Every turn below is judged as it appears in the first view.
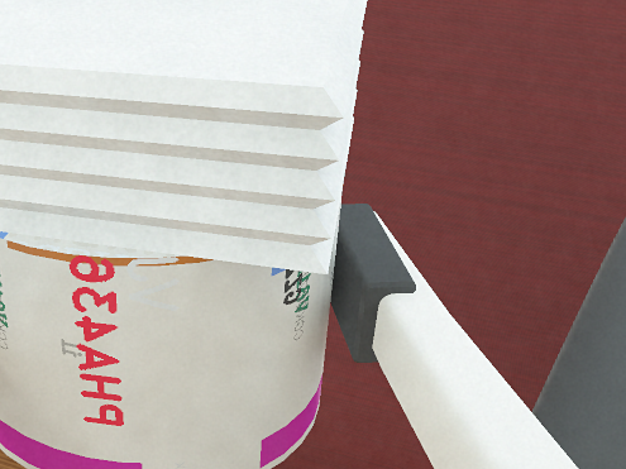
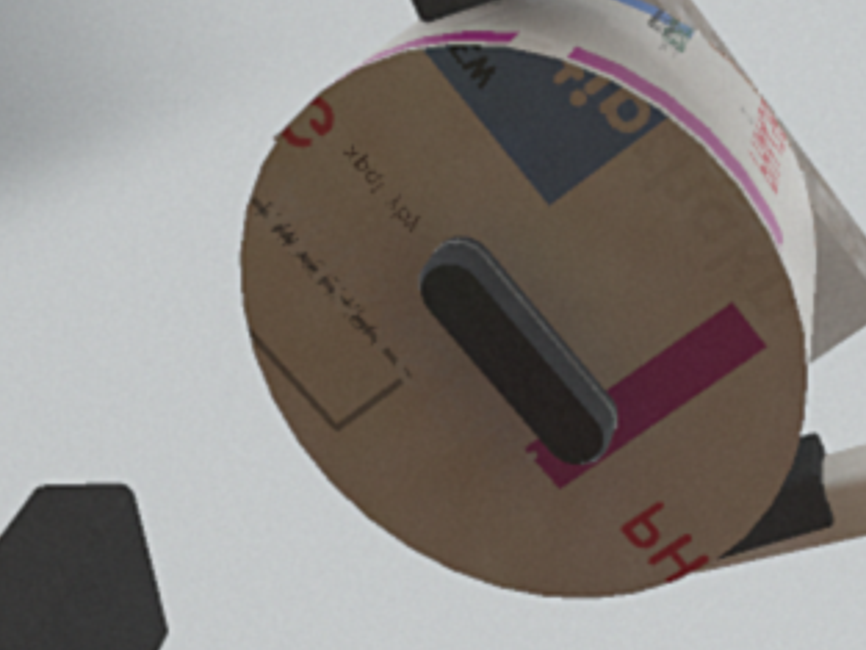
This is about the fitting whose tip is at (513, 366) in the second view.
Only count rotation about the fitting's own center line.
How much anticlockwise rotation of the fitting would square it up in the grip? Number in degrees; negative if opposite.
18

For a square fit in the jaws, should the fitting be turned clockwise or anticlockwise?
Anticlockwise
